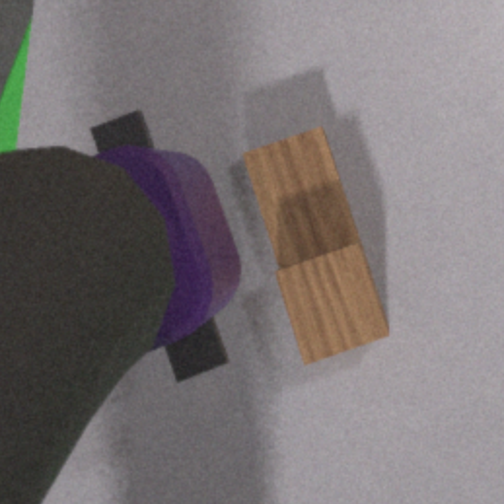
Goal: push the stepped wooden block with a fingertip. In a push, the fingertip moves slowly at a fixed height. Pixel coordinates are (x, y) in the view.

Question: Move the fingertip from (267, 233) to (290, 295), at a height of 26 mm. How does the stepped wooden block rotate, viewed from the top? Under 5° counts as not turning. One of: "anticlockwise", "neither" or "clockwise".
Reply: anticlockwise
